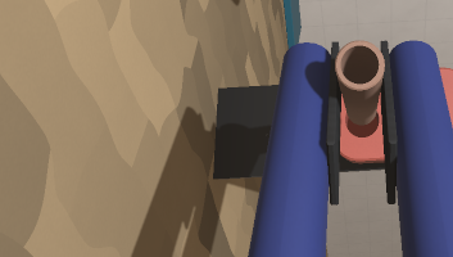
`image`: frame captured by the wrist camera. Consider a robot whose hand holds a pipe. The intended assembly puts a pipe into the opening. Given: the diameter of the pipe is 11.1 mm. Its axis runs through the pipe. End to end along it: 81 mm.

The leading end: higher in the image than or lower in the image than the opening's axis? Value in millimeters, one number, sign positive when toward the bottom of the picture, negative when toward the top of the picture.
-1.3

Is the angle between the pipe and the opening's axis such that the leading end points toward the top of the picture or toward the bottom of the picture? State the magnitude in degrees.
0 degrees

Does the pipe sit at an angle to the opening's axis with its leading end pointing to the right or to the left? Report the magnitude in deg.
0 degrees

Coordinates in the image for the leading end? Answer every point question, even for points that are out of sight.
(361, 109)

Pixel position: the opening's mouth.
(362, 119)

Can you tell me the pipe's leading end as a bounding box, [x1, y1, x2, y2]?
[346, 93, 376, 125]

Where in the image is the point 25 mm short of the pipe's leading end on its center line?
(361, 99)

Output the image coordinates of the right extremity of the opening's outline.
(379, 119)

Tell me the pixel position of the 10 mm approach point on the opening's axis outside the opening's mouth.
(362, 116)

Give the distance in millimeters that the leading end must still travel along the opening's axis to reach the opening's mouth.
Can't tell exactly from nearly end-on: probably 11 to 34 mm. A side view would help.

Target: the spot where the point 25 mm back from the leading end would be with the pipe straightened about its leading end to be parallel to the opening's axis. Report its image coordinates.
(360, 99)

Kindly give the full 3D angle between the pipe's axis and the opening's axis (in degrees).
0 degrees
